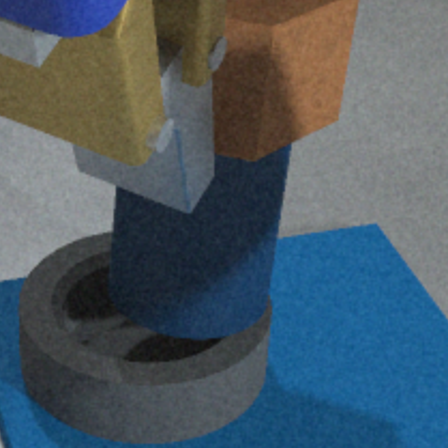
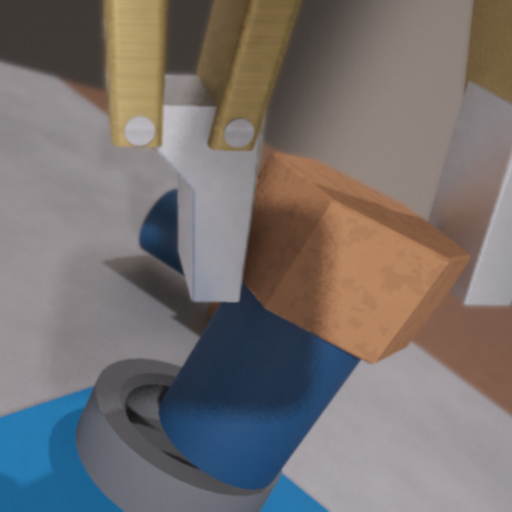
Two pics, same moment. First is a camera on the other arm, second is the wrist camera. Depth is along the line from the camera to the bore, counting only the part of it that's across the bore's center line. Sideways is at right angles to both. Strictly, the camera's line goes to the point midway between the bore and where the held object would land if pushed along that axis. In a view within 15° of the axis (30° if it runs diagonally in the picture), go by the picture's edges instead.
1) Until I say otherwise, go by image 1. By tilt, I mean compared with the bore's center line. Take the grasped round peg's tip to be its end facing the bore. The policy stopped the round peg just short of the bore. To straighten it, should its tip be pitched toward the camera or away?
Its tip should be pitched away from the camera.
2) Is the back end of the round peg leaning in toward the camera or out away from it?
away
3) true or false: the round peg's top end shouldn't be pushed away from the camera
true
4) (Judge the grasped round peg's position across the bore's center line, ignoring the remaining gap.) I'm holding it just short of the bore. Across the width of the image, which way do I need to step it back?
To the left.
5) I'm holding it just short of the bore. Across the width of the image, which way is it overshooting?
To the right.
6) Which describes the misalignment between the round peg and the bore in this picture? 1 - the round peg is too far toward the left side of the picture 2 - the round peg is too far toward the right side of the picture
2
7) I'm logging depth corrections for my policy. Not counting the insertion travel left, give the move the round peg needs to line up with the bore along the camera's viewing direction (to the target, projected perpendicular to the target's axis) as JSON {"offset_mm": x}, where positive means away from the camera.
{"offset_mm": -2.0}
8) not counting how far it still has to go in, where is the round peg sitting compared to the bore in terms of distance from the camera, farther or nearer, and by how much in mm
farther, 2.0 mm
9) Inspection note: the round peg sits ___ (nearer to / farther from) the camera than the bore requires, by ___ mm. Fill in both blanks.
Farther from, 2.0 mm
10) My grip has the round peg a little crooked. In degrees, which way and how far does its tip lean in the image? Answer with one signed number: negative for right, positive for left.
3°
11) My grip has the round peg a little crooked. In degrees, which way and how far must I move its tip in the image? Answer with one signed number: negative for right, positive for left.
-3°
